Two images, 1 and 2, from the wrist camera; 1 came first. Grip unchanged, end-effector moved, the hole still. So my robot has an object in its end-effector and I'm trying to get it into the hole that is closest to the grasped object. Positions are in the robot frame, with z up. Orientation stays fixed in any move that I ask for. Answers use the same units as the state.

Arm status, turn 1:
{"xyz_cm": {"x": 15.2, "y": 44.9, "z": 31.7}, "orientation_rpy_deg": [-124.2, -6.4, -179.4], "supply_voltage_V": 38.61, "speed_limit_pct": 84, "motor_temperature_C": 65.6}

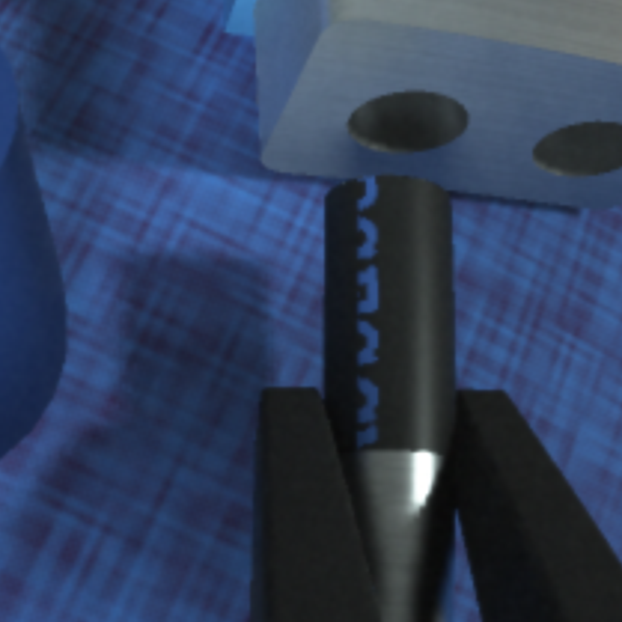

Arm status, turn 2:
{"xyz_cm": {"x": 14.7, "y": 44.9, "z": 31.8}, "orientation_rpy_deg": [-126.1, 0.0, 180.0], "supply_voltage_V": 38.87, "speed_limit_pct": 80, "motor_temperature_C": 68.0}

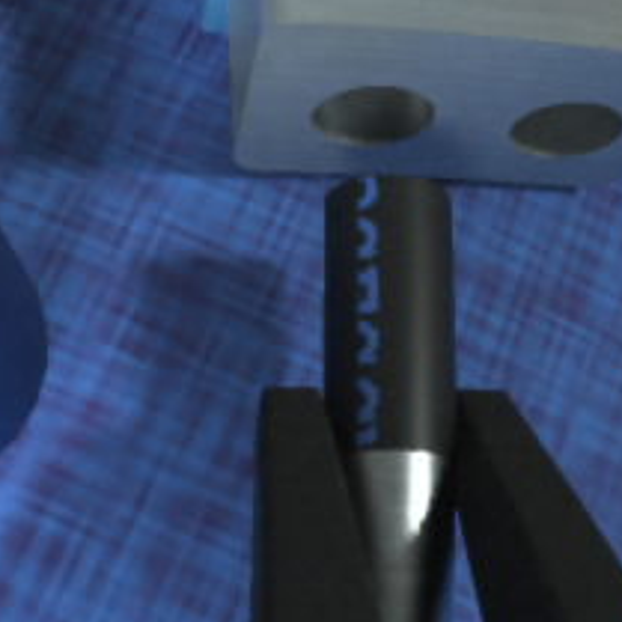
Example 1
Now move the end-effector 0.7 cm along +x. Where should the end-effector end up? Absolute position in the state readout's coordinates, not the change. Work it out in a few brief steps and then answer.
Now at {"x": 14.7, "y": 44.9, "z": 31.8}
Move by {"x": 0.7, "y": 0.0, "z": 0.0}
x: 14.7 + 0.7 = 15.4
y: 44.9 + 0.0 = 44.9
z: 31.8 + 0.0 = 31.8
=> {"x": 15.4, "y": 44.9, "z": 31.8}
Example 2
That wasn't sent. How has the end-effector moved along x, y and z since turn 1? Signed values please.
{"x": -0.5, "y": 0.0, "z": 0.1}
